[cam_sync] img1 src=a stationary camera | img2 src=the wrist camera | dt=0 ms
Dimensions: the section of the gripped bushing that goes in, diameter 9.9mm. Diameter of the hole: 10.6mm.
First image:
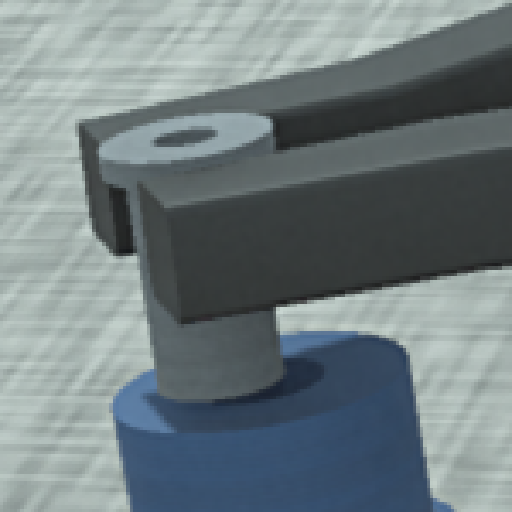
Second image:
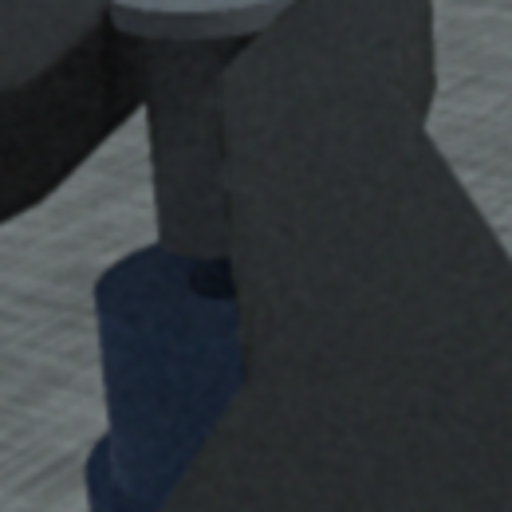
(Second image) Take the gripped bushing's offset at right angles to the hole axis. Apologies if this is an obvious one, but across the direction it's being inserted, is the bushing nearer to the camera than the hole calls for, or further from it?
further
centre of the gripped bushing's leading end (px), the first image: [221, 380]
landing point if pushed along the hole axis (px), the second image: [227, 256]
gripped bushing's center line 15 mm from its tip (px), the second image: [209, 47]
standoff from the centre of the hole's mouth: 1.9 mm
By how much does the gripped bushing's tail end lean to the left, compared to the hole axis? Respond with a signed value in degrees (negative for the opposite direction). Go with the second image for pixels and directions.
0
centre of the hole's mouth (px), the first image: [259, 381]
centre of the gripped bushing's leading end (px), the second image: [225, 233]
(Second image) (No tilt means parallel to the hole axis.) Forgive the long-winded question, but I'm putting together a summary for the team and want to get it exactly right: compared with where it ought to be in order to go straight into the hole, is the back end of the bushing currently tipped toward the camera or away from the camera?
Toward
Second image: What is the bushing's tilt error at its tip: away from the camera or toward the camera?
The tip is off by 2° away from the camera.
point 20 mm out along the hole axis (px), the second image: [237, 17]
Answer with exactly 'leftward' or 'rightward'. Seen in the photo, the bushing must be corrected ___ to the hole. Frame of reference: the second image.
rightward
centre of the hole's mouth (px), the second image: [258, 273]
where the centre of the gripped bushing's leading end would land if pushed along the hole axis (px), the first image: [225, 403]
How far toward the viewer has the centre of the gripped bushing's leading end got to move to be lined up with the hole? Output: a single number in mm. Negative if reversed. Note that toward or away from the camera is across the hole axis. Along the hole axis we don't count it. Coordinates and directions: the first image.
-4.0
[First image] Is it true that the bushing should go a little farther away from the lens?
Yes
